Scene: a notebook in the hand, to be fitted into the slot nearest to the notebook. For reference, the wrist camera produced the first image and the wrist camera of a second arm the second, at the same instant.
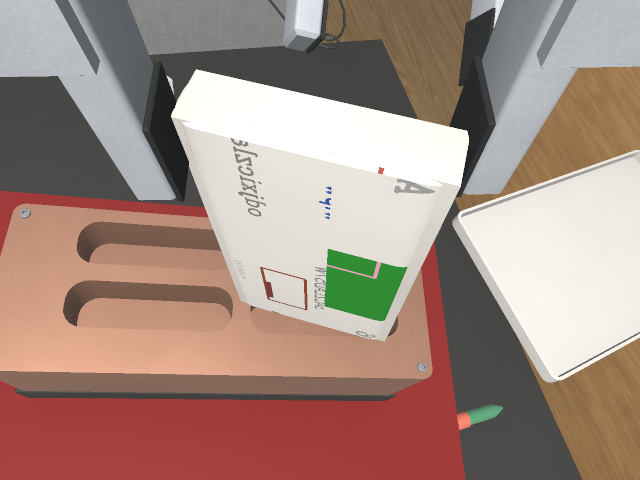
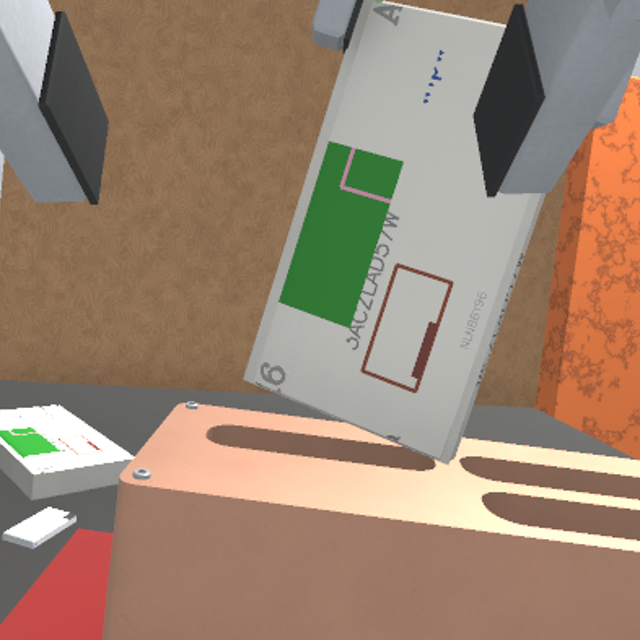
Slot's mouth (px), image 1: (326, 313)
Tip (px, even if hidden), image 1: (315, 305)
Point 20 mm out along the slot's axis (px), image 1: (335, 300)
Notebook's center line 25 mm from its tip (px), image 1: (315, 285)
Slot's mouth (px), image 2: (320, 446)
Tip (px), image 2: (348, 415)
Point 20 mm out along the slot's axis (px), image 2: (327, 385)
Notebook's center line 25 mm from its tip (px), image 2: (372, 341)
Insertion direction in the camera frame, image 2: [-0.12, 0.99, 0.05]
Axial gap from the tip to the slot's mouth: 11.2 mm
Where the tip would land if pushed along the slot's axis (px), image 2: (343, 450)
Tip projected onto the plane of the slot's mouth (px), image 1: (310, 312)

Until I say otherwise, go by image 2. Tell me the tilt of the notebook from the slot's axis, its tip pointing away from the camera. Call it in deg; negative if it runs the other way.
+1

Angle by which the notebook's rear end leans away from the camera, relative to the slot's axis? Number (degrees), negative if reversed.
-1

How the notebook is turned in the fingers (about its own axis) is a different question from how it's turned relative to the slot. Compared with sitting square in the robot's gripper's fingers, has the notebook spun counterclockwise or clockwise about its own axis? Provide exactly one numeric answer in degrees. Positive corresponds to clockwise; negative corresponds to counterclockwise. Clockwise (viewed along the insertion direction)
+17

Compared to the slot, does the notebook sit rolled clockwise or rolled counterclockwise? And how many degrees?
17 deg clockwise
